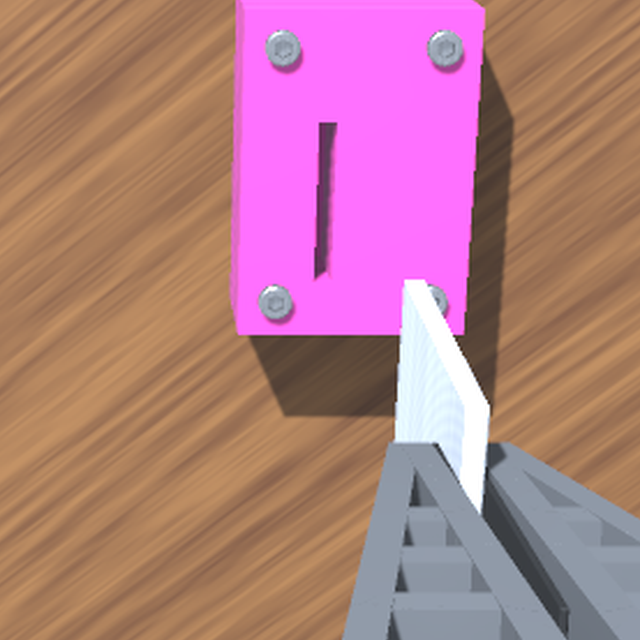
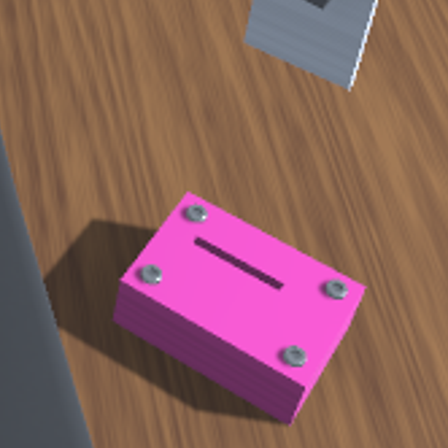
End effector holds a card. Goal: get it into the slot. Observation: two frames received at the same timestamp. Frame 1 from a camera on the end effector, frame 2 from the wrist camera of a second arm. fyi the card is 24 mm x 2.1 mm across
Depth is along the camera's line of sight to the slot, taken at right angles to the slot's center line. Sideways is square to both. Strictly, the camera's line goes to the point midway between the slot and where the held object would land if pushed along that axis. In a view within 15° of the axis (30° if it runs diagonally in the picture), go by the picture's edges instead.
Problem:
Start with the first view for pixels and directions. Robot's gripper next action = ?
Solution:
It's lined up and straight, so slide it straight in.
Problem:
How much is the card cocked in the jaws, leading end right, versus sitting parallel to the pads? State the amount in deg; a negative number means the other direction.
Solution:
-0.2
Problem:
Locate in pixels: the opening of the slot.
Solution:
[325, 203]
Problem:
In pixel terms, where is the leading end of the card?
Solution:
[407, 385]
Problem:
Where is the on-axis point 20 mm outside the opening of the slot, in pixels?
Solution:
[342, 242]
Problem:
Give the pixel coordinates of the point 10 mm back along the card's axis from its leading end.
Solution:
[424, 426]
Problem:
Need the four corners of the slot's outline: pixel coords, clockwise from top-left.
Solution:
[319, 122], [337, 122], [330, 281], [313, 281]
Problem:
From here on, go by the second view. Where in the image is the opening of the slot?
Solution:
[237, 262]
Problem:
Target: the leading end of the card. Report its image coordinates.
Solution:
[297, 63]
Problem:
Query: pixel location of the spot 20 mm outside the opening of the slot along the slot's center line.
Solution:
[252, 213]
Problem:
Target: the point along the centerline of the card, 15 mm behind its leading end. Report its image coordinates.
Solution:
[310, 11]
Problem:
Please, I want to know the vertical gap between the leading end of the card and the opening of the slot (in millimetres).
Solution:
71.3 mm
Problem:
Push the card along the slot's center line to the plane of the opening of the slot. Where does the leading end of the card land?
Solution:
[236, 262]
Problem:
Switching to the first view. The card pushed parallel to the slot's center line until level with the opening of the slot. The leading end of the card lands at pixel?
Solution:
[325, 203]
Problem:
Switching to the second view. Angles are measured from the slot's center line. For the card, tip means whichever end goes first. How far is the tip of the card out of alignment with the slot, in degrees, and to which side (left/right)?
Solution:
2.0 degrees, right
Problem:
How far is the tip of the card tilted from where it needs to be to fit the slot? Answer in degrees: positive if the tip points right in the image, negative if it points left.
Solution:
+2.0°
